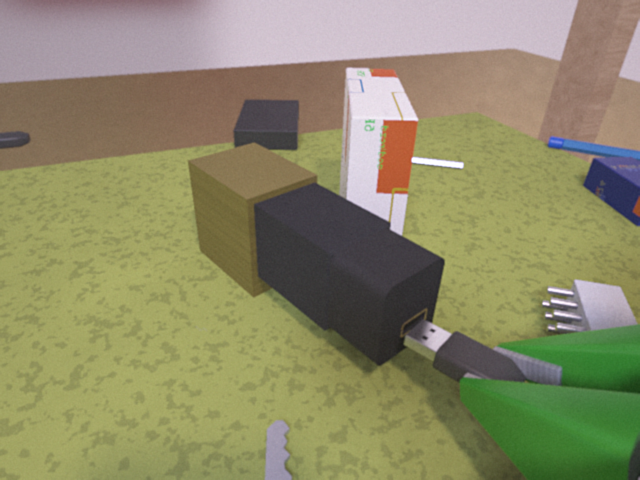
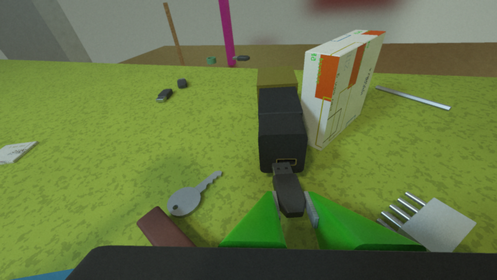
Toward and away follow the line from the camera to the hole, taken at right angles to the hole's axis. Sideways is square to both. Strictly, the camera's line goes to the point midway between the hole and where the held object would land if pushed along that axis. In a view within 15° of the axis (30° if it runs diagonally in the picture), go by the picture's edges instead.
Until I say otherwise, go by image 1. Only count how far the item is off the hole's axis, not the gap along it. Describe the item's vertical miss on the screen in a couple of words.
Too far down

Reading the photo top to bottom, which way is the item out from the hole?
Toward the bottom

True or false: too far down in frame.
True

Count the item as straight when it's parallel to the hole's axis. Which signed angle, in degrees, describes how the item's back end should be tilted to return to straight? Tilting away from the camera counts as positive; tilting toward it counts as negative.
-5.7°

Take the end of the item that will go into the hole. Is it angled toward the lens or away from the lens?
Toward the lens

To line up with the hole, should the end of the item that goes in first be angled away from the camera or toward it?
away

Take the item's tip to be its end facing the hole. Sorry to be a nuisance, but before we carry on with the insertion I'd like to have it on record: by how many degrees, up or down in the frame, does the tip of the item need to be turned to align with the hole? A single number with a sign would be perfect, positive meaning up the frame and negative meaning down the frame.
+5.9°

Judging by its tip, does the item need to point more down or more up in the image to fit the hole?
up

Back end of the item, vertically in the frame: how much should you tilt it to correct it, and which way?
5.9°, down

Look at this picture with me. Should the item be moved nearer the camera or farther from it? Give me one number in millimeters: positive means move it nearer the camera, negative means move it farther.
-3.4 mm

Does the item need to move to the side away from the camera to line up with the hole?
Yes

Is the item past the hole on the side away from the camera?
No
